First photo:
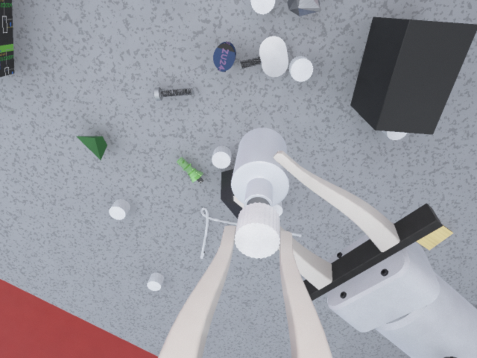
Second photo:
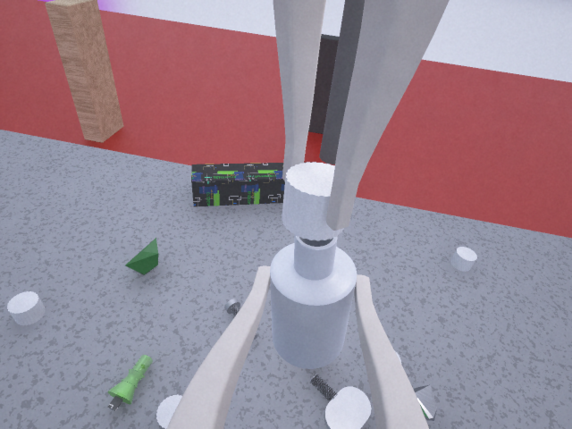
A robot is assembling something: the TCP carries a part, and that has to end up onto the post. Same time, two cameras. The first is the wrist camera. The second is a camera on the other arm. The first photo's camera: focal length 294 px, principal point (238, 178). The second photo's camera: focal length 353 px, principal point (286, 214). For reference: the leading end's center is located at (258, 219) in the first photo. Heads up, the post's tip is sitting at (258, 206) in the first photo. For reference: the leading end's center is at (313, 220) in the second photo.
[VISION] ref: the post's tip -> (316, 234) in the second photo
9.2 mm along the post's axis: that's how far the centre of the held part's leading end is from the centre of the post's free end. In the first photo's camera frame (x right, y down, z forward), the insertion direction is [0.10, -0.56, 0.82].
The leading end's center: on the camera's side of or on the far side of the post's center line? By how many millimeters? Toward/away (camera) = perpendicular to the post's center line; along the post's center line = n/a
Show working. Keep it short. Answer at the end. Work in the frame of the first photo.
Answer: The first photo: leading end at (258, 219), post at (258, 206)
The second photo: leading end at (313, 220), post at (316, 234)
Let g be the gap along the axis, d the offset away from the first photo's camera, and s the offset to the right in the first photo
s ≈ 1.0 mm
In the first photo it looks 7.9 mm out along the axis: 0.63 g + 0.77 d = 7.9
In the second photo it looks 5.3 mm out along the axis: 0.75 g - 0.39 d - 0.54 s = 5.3
Solving: g = 9.2 mm, d = 2.7 mm
Answer: 2.7 mm to the far side
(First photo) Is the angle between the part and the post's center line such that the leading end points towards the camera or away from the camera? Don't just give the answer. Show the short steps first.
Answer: Leading end at (258, 219)
10 mm back along its center line: (257, 230)
If it were straight, that would be at (258, 231)
The difference has a component of 1.2 px towards the camera
At about 1.31 px/mm, that's 1.2 / 1.31 = 0.9 mm
Its back end leans asin(0.9 / 10) = 5° that way, so its leading end points away from the camera
Answer: Away
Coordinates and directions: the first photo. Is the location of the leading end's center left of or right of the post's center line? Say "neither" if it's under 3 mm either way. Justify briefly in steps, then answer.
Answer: Leading end at (258, 219), post at (258, 206)
Gap along the axis ≈ 9.2 mm
Pushed straight on, it lands at (259, 209)
Its miss has a component of 1.6 px right
Scale that way ≈ 1.64 px/mm
Offset = 1.6 / 1.64 = 1.0 mm
Answer: neither
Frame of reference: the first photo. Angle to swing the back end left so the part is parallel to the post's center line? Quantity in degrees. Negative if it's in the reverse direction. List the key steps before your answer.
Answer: Leading end at (258, 219)
10 mm back along its center line: (257, 230)
If it were straight, that would be at (258, 231)
The difference has a component of 0.2 px left
At about 1.8 px/mm, that's 0.2 / 1.8 = 0.1 mm
Its back end leans asin(0.1 / 10) = 1° that way, so its leading end points right
Answer: -1
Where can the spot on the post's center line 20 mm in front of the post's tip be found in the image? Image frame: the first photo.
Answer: (256, 229)
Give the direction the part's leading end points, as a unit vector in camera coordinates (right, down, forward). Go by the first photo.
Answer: [0.11, -0.48, 0.87]
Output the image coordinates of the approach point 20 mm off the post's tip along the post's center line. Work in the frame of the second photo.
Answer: (319, 194)
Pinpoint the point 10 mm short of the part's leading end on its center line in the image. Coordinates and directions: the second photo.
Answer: (316, 198)
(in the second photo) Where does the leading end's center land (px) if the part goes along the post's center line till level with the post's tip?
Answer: (311, 237)
